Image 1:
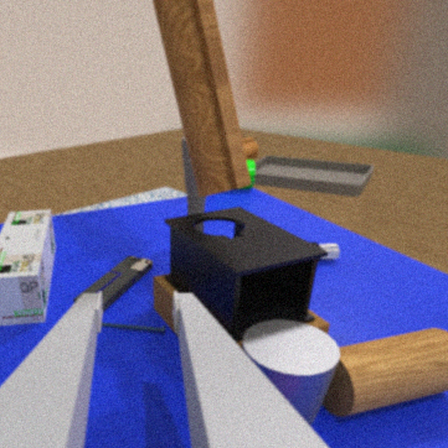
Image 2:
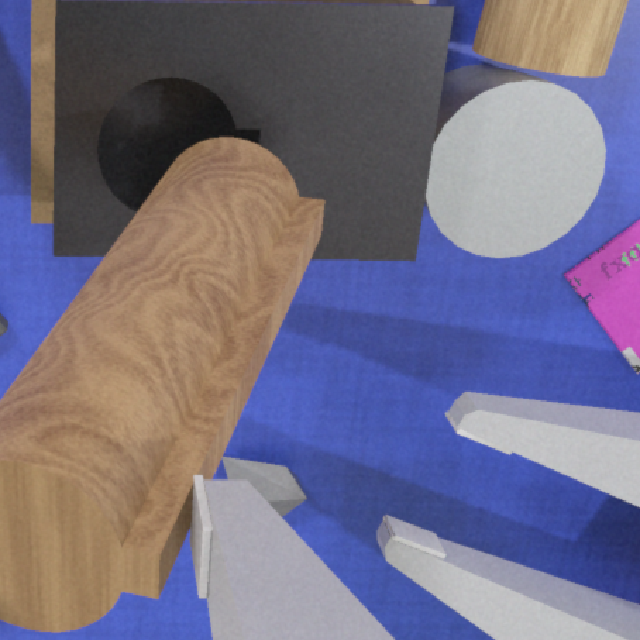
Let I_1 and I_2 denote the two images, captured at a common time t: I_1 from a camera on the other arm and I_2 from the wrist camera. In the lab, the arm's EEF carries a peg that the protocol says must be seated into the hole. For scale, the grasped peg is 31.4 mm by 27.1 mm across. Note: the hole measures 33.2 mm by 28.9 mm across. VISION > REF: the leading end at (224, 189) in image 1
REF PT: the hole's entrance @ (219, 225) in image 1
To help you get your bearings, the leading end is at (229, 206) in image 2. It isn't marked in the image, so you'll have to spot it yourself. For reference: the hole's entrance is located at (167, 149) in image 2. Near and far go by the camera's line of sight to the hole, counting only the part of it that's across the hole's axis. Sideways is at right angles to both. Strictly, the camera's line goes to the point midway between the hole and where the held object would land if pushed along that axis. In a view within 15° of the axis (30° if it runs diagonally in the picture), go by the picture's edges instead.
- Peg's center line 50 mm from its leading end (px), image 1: (202, 89)
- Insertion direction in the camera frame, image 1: [0.03, 0.87, 0.50]
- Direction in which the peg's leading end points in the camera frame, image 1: [0.27, 0.93, 0.24]
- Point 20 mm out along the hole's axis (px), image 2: (175, 176)
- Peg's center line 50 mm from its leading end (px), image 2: (156, 328)
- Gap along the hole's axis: 23.8 mm
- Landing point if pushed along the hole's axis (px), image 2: (216, 172)
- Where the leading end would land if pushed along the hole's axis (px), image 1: (221, 233)
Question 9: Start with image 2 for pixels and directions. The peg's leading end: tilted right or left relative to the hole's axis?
Right
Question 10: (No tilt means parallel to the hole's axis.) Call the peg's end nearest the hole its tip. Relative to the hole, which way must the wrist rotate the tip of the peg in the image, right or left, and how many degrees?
Left, 21 degrees
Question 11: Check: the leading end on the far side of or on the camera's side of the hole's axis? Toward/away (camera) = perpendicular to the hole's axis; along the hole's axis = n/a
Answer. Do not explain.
Far side
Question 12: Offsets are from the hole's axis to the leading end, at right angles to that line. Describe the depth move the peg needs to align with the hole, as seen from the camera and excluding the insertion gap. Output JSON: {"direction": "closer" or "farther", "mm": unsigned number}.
{"direction": "closer", "mm": 7.9}
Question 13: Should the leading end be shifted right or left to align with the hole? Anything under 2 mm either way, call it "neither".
Left
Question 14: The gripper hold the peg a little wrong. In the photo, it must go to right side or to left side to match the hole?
Left side
